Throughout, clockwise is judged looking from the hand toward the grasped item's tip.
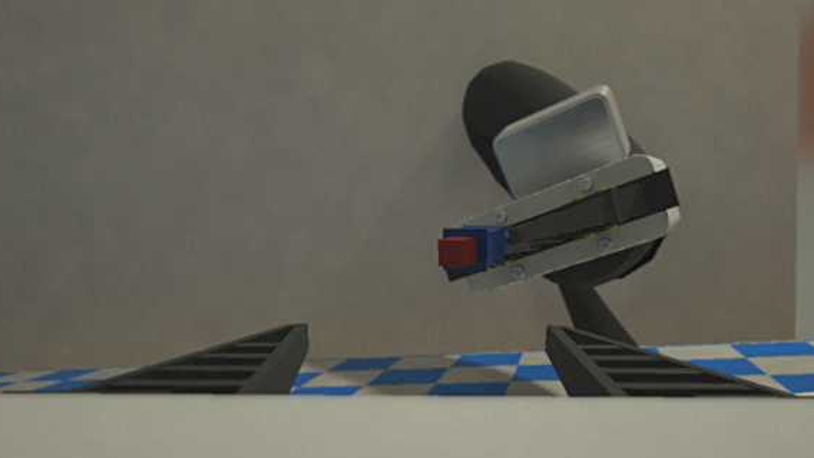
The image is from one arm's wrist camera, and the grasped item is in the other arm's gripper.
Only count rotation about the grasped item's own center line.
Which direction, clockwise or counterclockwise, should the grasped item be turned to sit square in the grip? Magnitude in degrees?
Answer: 20° clockwise
